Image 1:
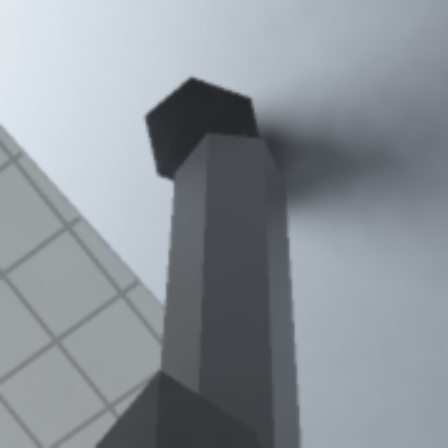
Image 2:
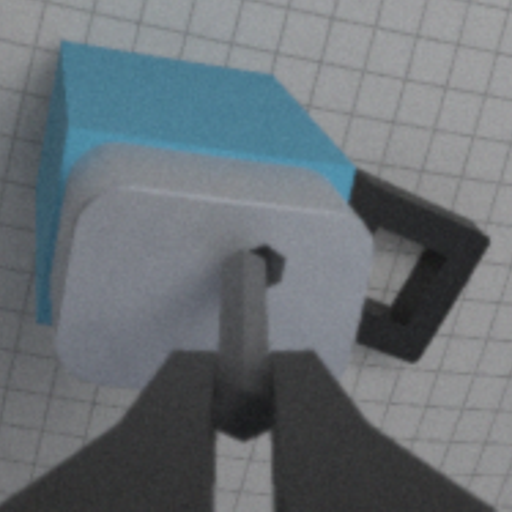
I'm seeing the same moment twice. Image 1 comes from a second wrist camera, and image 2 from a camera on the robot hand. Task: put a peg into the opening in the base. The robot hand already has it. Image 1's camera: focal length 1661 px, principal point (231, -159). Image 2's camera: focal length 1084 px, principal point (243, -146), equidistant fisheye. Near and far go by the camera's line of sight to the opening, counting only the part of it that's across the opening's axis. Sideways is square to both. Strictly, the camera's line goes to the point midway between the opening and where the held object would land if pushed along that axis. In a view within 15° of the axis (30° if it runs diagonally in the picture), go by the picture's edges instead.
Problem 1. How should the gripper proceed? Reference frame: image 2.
Swing the peg's rear end 9° right and 6° away from the camera, pivoting on its tip. Turn it 11° clockwise, as seen from its rear end. Move the peg 0.27 cm right and 0.19 cm away from the camera. Then slide it straight in.
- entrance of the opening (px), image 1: (204, 137)
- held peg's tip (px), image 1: (230, 179)
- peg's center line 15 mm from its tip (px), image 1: (229, 291)
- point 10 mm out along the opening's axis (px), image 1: (183, 184)
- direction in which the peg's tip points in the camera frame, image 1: [0.00, -0.28, 0.96]
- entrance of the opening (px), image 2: (260, 268)
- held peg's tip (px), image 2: (243, 270)
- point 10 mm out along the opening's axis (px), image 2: (273, 293)
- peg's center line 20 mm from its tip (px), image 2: (243, 319)
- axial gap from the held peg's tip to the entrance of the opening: 0.17 cm
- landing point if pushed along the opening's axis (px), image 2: (241, 266)
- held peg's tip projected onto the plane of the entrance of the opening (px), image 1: (233, 171)
